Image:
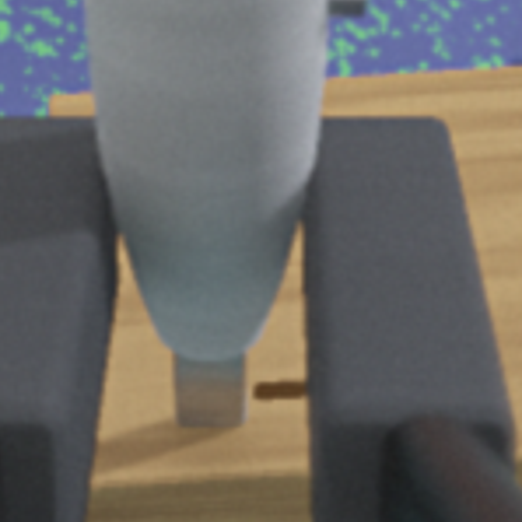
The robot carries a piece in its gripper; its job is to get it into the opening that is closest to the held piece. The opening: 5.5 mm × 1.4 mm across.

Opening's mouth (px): (288, 389)
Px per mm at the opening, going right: 13.7
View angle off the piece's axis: 26.8 deg
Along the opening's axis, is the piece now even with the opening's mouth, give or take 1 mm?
Yes
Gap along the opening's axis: 0.2 mm
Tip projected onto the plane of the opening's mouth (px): (210, 421)
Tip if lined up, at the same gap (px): (288, 388)
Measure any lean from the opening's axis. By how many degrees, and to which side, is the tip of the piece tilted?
2.9° to the left
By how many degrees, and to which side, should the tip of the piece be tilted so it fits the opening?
2.9° to the right
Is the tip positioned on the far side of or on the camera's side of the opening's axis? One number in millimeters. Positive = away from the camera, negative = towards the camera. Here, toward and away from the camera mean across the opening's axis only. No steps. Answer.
-1.8
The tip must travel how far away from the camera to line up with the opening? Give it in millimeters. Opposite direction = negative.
1.8
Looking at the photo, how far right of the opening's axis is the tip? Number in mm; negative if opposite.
-5.9
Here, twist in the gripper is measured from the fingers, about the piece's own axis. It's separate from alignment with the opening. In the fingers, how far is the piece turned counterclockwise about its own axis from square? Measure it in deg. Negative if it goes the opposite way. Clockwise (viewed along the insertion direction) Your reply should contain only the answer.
0.0
